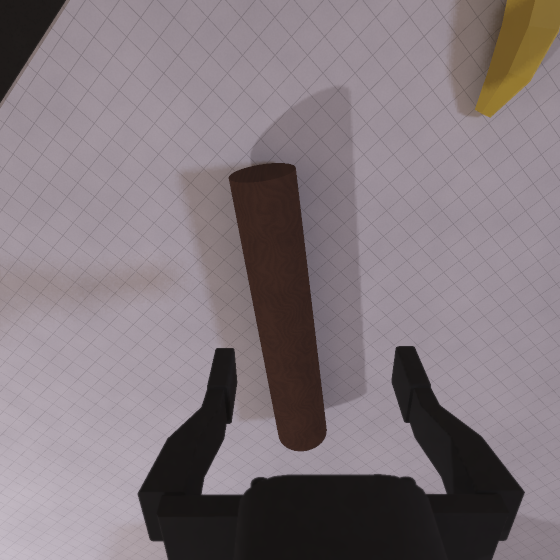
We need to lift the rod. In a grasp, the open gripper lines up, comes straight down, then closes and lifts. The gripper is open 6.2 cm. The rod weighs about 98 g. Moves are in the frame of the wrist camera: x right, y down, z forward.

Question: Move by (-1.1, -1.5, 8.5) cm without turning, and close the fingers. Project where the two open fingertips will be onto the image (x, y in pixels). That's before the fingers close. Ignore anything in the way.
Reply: (232, 312) and (337, 311)

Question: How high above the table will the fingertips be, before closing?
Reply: 1.6 cm

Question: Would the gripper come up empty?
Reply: No

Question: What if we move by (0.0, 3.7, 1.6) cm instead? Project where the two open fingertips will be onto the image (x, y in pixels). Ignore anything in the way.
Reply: (239, 443) and (383, 442)

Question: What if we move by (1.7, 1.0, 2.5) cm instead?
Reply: (279, 376) and (416, 375)

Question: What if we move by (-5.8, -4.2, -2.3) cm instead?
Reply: (61, 255) and (242, 253)

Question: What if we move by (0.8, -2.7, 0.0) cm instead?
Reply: (256, 298) and (413, 296)
